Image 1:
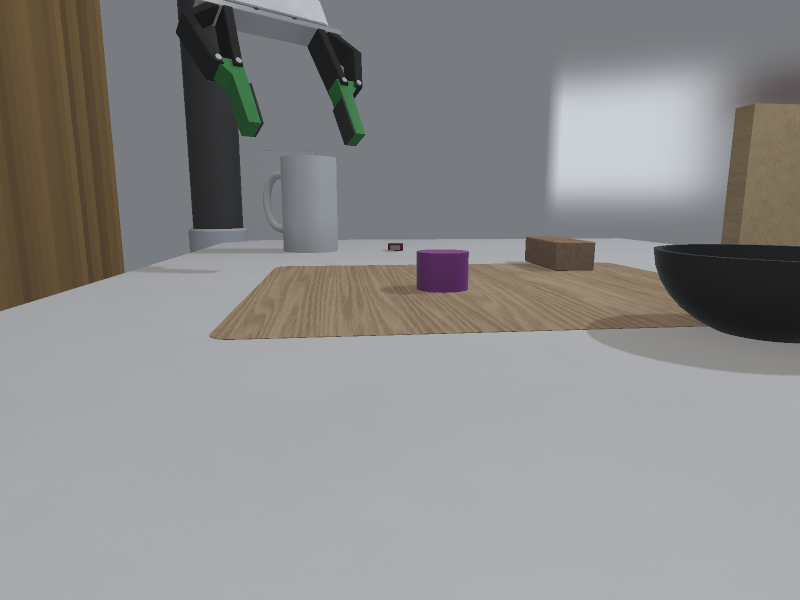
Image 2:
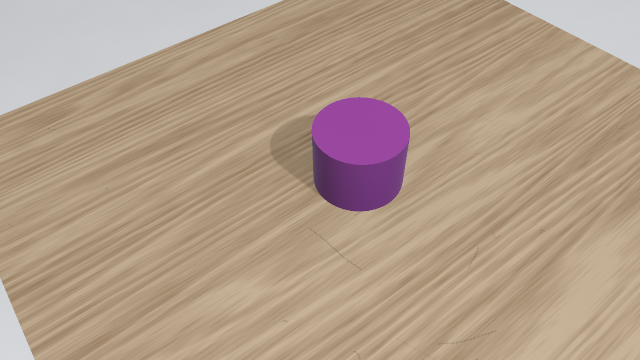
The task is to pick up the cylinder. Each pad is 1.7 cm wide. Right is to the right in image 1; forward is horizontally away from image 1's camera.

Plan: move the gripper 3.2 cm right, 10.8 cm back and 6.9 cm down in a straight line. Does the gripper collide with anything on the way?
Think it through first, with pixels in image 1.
Path of the gripper's tip: (307, 135) to (332, 229)
Height above the table: 11.0 cm to 4.0 cm
Nothing is in the way.
Answer: No
